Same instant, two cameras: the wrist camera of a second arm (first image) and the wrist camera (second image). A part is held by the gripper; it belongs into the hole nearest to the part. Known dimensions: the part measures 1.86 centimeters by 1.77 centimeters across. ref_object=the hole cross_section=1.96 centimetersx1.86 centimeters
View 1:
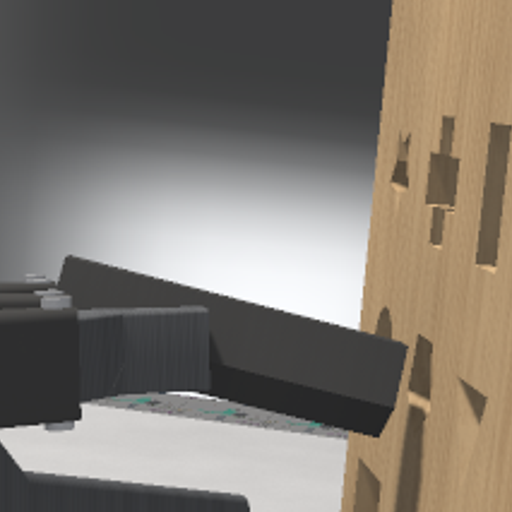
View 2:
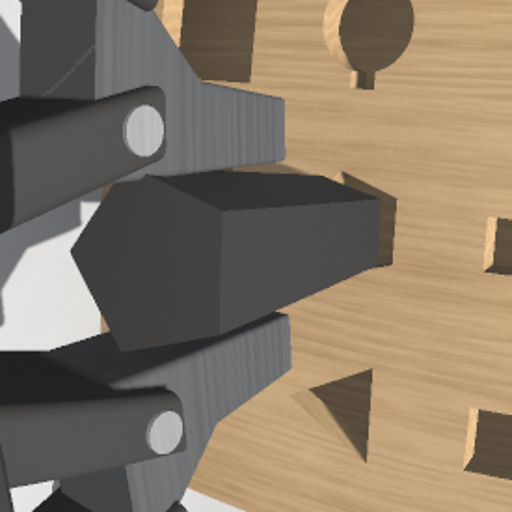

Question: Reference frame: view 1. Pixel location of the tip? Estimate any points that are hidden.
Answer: (392, 386)
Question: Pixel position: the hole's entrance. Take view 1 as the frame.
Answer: (420, 383)
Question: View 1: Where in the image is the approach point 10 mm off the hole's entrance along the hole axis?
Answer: (365, 379)
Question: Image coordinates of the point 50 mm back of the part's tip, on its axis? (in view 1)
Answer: (115, 315)
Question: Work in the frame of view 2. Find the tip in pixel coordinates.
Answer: (335, 229)
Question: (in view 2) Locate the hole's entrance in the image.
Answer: (352, 225)
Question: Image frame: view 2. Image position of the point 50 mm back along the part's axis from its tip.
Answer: (198, 255)
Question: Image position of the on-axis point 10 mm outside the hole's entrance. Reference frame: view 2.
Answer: (326, 233)
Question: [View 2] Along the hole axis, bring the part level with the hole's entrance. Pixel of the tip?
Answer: (348, 225)
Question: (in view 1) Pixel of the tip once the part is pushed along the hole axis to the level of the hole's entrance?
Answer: (419, 387)
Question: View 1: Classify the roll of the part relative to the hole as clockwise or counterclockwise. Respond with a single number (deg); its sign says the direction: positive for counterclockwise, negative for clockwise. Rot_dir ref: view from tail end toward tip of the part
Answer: 3
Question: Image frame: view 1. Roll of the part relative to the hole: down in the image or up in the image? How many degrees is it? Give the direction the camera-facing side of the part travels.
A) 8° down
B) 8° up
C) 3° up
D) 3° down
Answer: C
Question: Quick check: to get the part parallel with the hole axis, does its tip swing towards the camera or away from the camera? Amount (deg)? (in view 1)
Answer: away, 4°
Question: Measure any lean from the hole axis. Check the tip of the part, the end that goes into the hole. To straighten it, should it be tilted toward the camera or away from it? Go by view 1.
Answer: Away from it
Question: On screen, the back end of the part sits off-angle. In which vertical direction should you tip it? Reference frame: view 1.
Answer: Down
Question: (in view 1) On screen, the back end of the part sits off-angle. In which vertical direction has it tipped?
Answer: Up
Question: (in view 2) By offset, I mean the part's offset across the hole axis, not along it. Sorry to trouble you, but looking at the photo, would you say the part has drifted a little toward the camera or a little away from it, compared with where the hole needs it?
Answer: away
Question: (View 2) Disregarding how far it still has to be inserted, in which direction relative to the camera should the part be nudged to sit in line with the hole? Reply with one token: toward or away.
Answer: toward
